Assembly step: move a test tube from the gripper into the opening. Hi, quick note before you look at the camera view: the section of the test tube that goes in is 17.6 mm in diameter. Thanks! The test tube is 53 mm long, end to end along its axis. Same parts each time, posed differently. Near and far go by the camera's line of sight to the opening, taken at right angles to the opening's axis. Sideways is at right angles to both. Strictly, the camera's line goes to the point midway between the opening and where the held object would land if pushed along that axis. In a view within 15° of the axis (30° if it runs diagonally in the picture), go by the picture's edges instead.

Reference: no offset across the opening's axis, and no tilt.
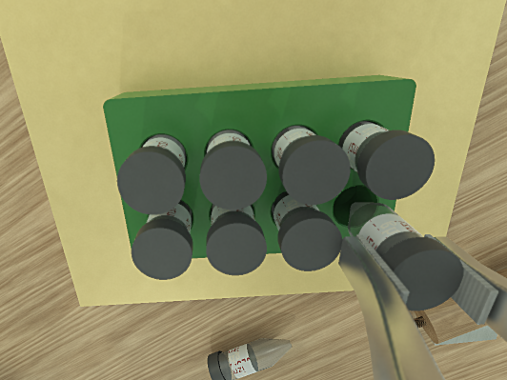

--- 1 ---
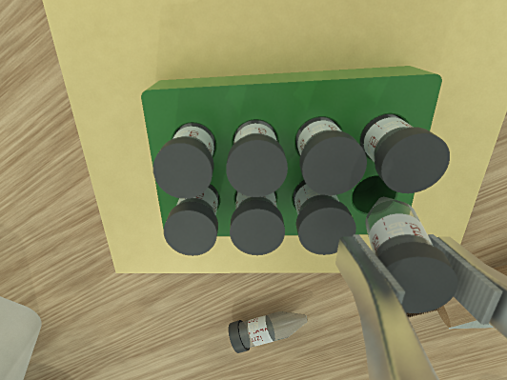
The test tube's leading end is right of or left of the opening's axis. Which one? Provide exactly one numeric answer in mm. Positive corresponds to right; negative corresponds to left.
1.5
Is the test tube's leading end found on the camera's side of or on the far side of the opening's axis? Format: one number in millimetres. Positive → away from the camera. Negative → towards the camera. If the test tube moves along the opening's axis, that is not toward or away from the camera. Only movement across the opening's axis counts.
-1.5
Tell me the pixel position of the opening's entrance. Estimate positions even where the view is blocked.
(374, 195)
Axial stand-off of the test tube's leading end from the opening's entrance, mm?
9.7 mm

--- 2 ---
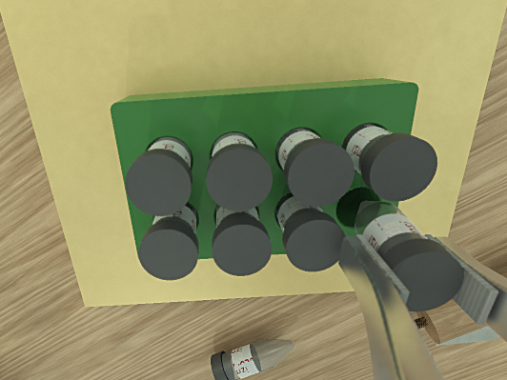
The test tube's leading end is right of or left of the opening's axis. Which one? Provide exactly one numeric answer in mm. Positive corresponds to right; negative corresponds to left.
2.7
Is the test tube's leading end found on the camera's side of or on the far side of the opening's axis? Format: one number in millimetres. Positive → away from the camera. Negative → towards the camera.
-0.2
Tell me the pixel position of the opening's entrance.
(358, 208)
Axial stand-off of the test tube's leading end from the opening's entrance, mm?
1.7 mm

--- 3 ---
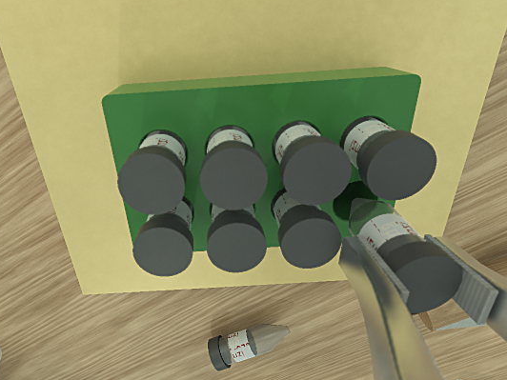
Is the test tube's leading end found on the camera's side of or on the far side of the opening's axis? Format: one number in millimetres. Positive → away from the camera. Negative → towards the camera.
-0.5
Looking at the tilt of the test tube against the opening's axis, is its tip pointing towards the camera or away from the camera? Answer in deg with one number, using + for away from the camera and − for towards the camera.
0
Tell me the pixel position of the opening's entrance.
(355, 202)
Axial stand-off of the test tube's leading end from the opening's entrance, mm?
1.4 mm

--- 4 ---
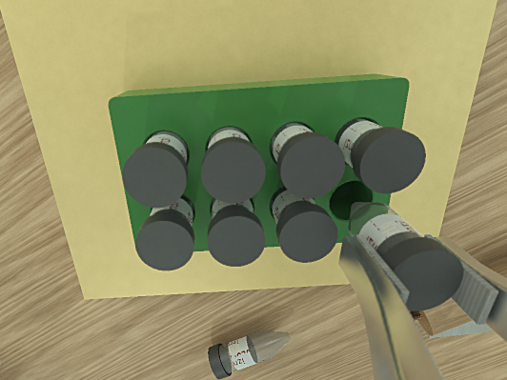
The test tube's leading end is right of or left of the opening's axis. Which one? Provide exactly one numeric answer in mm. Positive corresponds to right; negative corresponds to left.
0.0
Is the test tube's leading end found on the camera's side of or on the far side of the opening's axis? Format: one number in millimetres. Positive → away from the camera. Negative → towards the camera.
-0.1
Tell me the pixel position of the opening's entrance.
(351, 201)
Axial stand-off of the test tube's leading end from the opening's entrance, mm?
5.9 mm

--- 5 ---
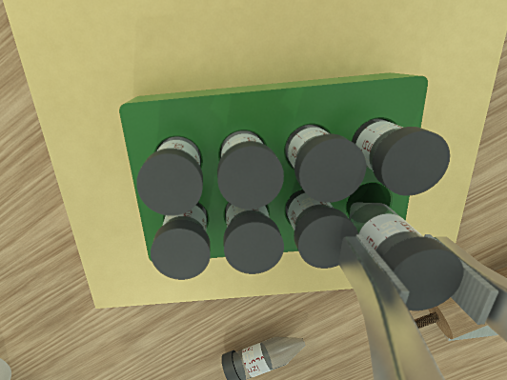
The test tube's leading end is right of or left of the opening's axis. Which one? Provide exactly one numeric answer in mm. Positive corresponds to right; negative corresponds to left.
-4.8
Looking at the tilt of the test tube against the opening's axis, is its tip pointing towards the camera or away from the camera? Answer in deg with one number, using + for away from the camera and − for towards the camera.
0
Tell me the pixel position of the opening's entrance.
(369, 203)
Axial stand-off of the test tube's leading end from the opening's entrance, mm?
1.7 mm
